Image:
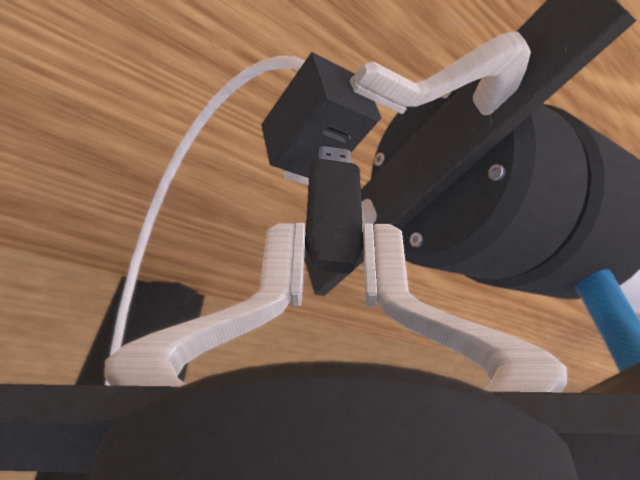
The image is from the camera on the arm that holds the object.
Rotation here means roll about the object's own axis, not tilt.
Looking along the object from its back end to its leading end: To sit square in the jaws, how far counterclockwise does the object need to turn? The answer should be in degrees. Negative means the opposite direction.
10
